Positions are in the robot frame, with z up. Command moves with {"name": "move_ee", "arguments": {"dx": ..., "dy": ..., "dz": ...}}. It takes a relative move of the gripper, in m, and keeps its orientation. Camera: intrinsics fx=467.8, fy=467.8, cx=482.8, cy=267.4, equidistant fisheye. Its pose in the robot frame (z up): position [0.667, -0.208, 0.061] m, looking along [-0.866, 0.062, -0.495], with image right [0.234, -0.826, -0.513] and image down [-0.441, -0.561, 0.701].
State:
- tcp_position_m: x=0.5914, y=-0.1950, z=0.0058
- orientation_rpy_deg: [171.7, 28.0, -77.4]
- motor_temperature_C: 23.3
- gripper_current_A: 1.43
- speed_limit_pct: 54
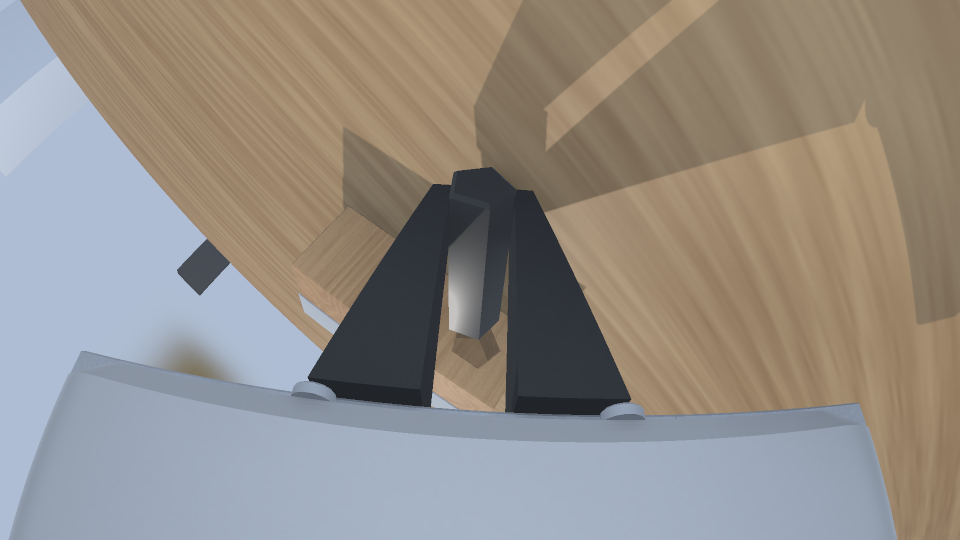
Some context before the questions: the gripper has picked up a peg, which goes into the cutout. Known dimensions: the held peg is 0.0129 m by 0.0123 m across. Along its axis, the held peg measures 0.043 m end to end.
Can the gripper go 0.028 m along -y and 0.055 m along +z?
{"name": "move_ee", "arguments": {"dx": 0.0000, "dy": -0.0280, "dz": 0.0550}}
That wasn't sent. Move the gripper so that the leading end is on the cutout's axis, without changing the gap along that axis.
{"name": "move_ee", "arguments": {"dx": 0.0000, "dy": -0.0044, "dz": 0.0003}}
